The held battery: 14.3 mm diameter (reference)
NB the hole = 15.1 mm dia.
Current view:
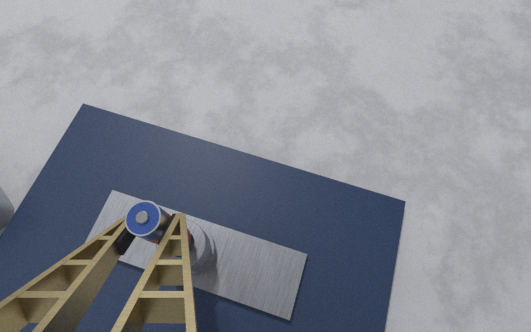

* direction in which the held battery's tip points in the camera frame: [0.02, 0.36, 0.93]
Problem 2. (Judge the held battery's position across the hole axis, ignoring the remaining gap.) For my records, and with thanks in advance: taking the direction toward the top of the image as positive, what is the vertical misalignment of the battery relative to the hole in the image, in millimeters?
+1.4 mm
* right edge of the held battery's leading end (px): (191, 238)
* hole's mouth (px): (180, 243)
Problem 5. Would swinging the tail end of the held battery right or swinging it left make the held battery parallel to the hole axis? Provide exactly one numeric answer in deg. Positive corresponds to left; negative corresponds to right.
-2
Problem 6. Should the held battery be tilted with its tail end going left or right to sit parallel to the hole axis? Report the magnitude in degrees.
right, 2 deg
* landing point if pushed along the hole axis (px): (181, 240)
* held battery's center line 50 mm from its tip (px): (142, 217)
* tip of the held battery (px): (178, 238)
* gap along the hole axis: 8.9 mm
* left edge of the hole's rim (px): (167, 243)
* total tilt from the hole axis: 2 deg
